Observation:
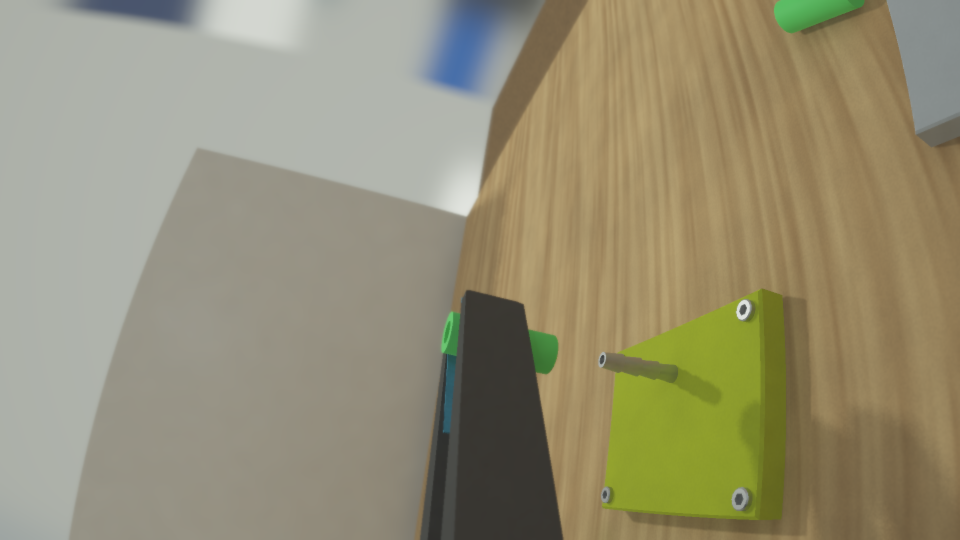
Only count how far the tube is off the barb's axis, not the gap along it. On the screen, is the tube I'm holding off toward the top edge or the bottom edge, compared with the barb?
bottom
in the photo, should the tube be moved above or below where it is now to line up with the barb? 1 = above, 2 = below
1
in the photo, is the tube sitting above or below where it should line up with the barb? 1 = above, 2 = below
2
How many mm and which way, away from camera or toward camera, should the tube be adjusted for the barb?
1.2 mm away from the camera.
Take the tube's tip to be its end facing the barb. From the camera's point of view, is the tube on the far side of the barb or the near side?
The near side
